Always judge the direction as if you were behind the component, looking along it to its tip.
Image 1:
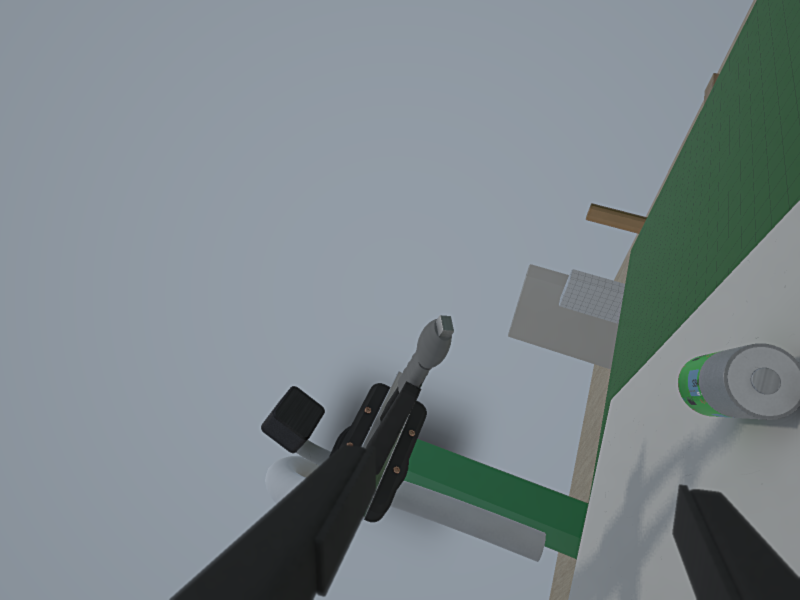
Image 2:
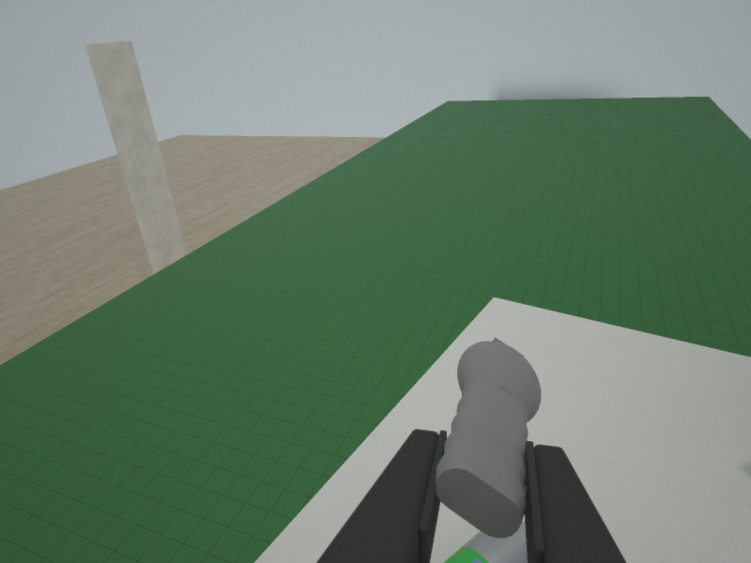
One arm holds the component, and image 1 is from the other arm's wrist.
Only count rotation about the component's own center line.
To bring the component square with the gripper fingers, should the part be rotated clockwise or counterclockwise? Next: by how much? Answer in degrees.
Counterclockwise, 29°
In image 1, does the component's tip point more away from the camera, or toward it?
Toward
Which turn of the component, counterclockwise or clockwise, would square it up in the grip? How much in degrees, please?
Counterclockwise, 29°
